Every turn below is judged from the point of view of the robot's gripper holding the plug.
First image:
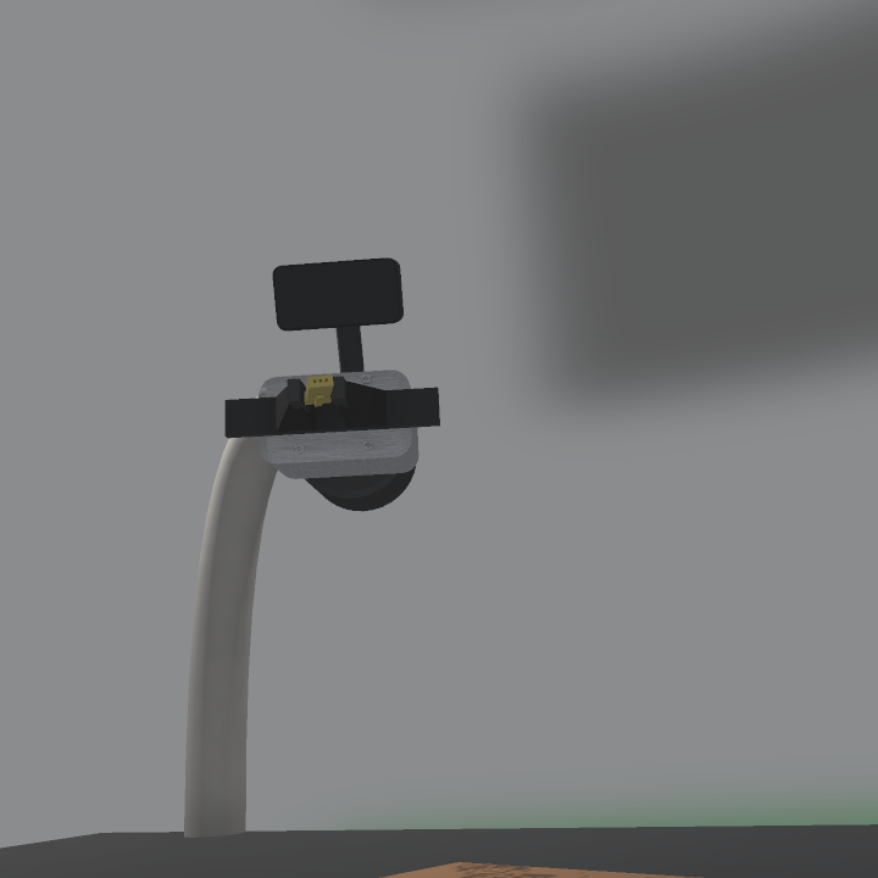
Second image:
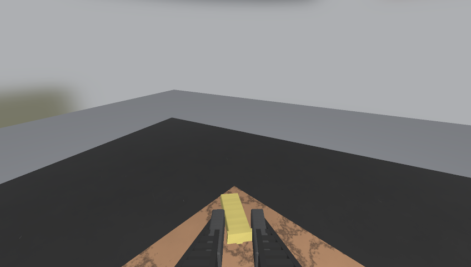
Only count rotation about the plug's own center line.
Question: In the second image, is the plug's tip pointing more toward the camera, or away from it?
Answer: Away
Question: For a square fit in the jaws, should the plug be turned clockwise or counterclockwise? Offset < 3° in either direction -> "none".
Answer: Counterclockwise
